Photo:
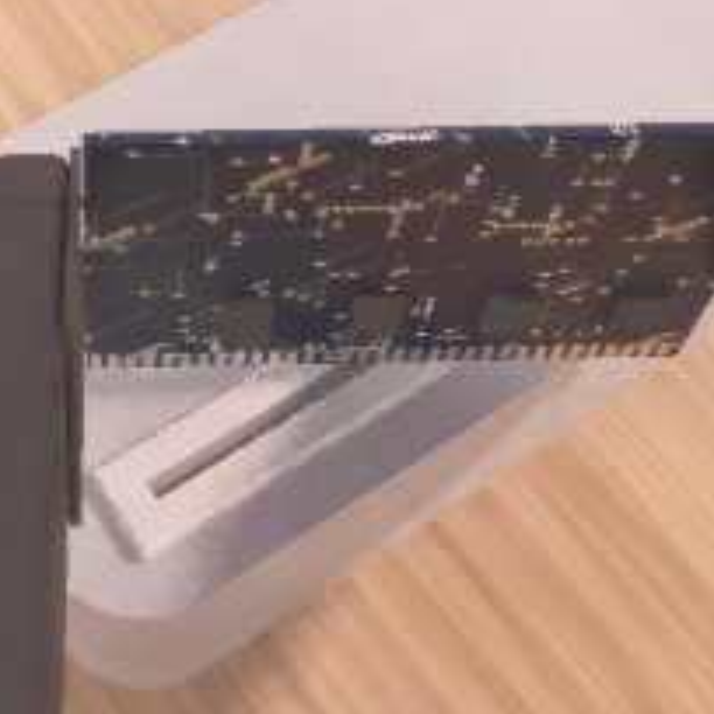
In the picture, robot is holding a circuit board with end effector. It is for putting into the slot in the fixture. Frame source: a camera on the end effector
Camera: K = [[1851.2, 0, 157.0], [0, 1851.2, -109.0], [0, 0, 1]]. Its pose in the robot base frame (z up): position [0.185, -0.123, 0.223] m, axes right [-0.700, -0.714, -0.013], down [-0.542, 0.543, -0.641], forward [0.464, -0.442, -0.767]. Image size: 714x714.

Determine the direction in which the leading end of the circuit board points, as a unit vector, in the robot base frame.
[0.07, -0.01, -1.00]
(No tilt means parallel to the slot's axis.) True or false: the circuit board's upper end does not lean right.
false
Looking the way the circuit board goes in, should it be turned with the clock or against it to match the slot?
Against it
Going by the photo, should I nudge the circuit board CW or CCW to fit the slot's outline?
Nudge it 30° CCW.
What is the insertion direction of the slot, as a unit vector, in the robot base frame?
[0.00, 0.00, -1.00]
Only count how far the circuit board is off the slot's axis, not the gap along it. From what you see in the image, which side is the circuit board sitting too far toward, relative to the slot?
The left
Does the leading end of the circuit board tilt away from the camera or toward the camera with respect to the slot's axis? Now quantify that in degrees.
away, 3°
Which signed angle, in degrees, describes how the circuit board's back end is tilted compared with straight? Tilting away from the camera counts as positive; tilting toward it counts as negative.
-3°
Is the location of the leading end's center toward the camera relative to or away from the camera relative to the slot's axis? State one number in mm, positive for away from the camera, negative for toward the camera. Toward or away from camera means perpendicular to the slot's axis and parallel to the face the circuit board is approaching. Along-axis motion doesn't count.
-3.5
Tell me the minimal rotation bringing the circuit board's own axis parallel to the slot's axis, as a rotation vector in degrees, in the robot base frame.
[1, 4, 0]
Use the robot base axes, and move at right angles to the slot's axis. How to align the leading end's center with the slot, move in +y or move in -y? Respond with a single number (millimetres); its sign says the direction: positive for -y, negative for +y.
4.0
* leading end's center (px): [381, 356]
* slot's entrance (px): [401, 337]
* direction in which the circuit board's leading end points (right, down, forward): [-0.03, 0.59, 0.80]
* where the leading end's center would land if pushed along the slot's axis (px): [380, 361]
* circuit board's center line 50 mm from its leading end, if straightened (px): [425, 114]
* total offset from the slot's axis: 4.0 mm
